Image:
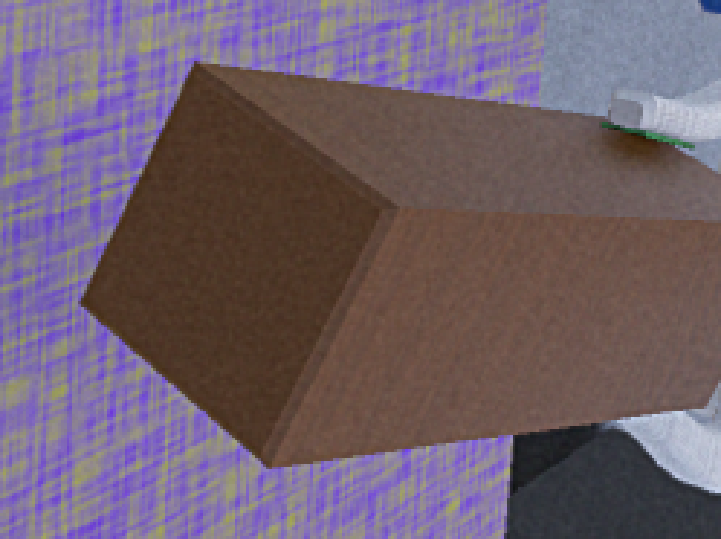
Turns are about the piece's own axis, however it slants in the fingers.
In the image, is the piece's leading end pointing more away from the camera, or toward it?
Toward
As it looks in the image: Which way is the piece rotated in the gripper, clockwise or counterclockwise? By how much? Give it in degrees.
Clockwise, 17°
